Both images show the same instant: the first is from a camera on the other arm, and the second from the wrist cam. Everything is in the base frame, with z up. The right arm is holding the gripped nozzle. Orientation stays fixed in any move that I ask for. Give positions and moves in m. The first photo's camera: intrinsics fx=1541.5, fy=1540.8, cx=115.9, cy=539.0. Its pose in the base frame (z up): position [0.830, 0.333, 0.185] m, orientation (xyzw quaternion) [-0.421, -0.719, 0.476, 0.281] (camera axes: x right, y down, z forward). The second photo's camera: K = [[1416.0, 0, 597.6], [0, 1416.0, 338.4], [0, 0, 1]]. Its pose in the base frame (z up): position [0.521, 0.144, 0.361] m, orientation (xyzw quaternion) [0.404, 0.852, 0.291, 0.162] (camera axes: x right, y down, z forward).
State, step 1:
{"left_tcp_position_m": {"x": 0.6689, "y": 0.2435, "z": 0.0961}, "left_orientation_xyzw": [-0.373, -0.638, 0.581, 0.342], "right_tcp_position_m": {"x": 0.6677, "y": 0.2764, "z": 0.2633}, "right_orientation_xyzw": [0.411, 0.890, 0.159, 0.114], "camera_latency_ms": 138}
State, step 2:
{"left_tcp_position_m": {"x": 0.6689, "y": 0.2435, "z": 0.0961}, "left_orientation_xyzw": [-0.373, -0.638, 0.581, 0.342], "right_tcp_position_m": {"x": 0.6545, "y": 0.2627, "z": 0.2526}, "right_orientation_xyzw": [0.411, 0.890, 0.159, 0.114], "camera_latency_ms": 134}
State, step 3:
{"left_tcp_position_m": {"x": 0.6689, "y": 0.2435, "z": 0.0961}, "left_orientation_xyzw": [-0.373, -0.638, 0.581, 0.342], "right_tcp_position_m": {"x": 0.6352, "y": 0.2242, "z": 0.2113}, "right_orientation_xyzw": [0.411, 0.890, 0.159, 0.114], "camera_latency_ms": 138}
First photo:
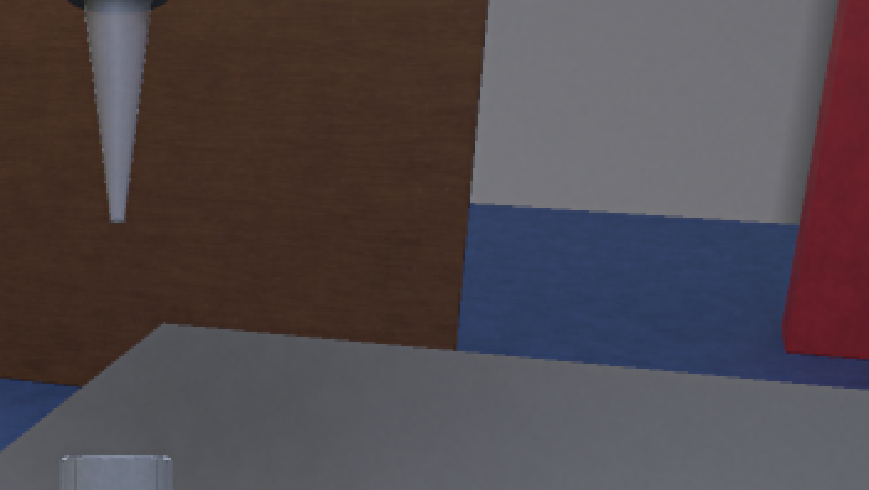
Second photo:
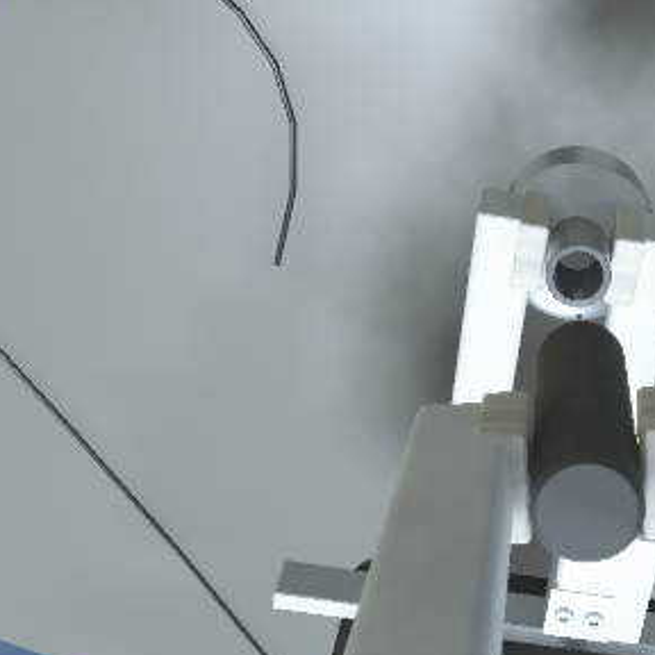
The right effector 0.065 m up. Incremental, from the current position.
{"x": 0.0000, "y": 0.0000, "z": 0.0650}

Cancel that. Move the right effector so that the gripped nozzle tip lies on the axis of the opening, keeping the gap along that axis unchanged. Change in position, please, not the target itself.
{"x": -0.0006, "y": -0.0005, "z": -0.0003}

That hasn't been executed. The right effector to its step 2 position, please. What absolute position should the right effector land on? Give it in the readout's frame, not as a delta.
{"x": 0.6545, "y": 0.2627, "z": 0.2526}
